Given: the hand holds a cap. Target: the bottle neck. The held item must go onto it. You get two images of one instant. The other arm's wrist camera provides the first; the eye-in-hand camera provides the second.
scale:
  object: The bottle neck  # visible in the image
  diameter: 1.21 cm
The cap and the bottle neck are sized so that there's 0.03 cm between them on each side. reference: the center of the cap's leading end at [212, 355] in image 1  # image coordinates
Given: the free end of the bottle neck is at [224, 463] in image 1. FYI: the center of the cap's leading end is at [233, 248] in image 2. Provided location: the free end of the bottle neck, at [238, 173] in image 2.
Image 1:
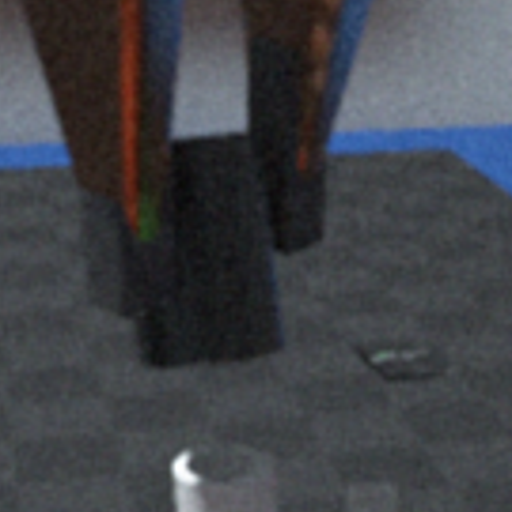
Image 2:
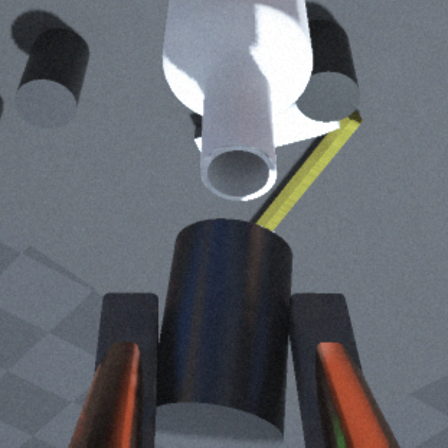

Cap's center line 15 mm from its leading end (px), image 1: [192, 222]
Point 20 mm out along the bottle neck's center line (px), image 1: [216, 302]
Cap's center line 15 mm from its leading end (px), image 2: [222, 356]
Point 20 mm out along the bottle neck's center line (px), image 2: [239, 281]
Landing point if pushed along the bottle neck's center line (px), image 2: [233, 181]
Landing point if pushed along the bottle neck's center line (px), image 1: [218, 458]
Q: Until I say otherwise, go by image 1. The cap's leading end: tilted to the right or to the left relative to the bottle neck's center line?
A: Right
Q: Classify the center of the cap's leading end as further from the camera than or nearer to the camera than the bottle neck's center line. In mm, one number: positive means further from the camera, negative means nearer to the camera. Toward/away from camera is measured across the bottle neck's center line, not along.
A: 1.7
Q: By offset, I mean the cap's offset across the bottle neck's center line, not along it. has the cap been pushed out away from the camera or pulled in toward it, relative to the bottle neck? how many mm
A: pushed out away from the camera, 1.7 mm
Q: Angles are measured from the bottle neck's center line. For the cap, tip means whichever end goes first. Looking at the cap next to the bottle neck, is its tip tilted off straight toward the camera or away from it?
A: Its tip is tilted off toward the camera.
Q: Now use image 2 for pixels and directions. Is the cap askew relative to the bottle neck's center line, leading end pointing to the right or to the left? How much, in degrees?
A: Right, 6°
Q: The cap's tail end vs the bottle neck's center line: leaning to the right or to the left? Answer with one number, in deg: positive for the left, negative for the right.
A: 6
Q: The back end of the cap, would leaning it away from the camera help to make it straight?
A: No
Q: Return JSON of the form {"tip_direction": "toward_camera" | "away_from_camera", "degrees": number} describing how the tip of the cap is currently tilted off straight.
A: {"tip_direction": "toward_camera", "degrees": 13}
